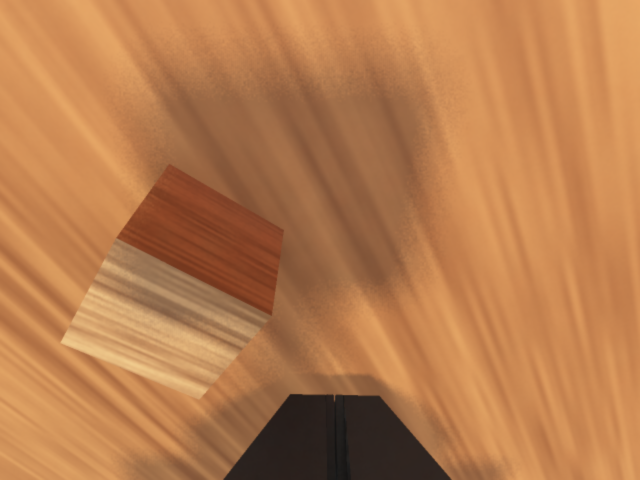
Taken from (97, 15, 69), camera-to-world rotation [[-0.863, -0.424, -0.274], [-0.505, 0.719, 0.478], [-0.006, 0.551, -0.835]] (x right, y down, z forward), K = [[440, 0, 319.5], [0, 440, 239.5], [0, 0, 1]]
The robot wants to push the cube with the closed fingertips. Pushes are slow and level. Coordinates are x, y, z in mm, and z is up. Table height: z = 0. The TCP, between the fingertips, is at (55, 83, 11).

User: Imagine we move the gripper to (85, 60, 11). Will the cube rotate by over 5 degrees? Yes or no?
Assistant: Yes

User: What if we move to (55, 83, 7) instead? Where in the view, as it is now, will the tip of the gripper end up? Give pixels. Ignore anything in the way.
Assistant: (333, 387)

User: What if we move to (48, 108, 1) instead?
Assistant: (305, 431)

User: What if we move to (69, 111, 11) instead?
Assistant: (218, 448)
